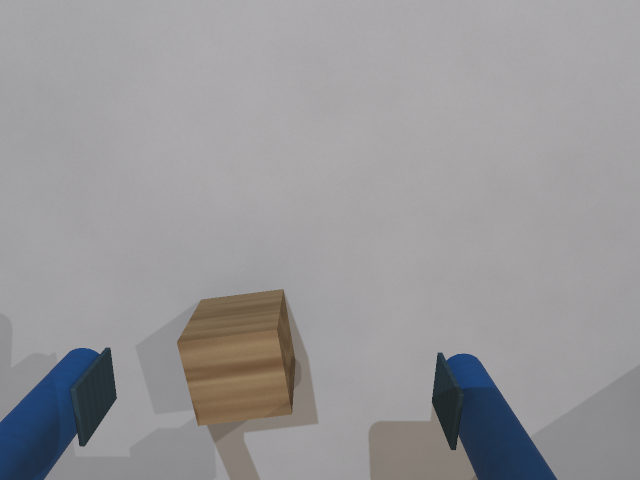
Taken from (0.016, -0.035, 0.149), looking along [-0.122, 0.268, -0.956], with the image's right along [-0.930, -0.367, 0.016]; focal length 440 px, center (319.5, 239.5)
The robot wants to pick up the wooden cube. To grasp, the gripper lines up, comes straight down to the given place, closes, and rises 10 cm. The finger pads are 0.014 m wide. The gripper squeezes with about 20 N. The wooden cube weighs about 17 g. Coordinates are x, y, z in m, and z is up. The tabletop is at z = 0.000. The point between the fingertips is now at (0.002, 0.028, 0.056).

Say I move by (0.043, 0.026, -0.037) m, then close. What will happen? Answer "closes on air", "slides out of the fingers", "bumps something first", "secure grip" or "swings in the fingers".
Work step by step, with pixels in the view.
Open fingertips: (14, 331) and (254, 335)
Their height above the table: 0.018 m
Way in: a finger hits the wooden cube at (252, 334).
Answer: bumps something first
